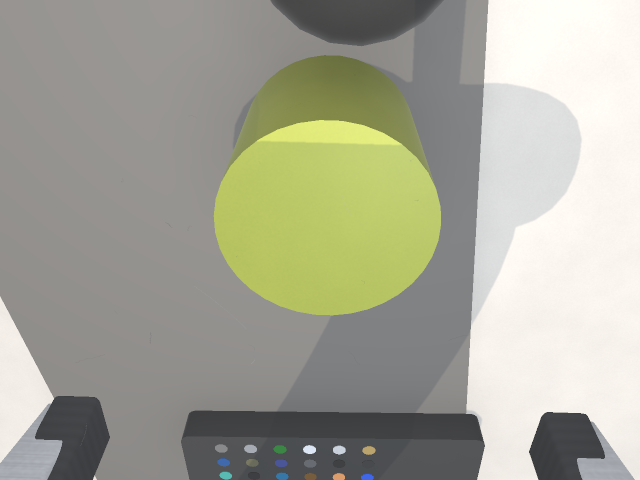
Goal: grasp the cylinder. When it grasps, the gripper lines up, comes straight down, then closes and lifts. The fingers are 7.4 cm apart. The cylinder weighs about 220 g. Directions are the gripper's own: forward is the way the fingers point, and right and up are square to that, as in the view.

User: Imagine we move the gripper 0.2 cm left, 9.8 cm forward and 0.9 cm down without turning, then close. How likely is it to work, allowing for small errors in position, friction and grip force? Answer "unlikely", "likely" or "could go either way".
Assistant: could go either way
